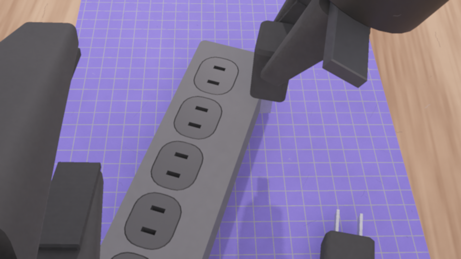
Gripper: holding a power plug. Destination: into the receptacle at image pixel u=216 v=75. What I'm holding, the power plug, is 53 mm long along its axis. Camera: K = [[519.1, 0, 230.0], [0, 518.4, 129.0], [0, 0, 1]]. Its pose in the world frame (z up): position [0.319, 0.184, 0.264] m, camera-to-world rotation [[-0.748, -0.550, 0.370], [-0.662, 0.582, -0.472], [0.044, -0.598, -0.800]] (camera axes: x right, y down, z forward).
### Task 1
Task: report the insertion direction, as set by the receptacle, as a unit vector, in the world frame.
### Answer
[0.00, 0.00, -1.00]

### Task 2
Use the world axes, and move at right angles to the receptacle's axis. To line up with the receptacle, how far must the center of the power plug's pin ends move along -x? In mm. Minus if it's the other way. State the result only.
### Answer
-40

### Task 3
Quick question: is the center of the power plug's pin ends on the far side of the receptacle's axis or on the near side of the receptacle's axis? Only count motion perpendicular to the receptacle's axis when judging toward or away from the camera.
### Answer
near side

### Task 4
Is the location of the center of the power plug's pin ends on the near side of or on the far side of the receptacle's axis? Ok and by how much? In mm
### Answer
25 mm to the near side

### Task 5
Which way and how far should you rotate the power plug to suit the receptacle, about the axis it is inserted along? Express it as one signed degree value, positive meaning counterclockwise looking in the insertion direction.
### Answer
-6°

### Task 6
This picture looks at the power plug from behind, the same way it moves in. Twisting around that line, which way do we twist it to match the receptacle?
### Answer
Clockwise.

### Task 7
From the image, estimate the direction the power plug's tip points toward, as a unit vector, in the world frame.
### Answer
[0.00, 0.00, -1.00]

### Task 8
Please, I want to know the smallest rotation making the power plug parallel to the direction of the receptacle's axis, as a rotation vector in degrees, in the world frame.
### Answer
[0, 0, 0]

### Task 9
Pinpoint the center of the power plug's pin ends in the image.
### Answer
[266, 103]

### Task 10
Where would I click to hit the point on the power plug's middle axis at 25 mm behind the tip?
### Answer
[271, 74]

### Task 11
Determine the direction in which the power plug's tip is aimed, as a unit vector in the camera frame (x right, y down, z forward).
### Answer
[-0.04, 0.60, 0.80]

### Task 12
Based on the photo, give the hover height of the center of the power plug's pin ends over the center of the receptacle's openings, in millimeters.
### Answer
6

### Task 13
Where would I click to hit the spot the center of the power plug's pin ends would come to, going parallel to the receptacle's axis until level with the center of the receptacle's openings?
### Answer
[265, 110]

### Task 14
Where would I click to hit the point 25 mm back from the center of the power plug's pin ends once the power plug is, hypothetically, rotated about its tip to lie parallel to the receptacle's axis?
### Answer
[271, 74]
